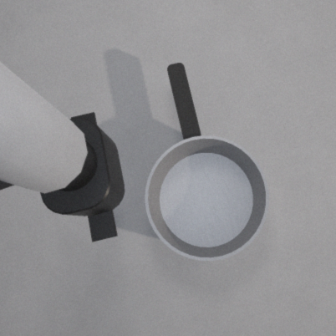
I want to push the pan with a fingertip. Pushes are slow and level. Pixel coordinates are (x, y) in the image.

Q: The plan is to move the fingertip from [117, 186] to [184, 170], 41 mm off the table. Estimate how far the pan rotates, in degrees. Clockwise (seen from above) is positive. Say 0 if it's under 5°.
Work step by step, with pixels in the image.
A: In the image, it goes mostly right.
The center of mass is at [205, 192].
The push's line passes above the center of mass.
Pushing right, above the center of mass, turns it clockwise.
Answer: 16
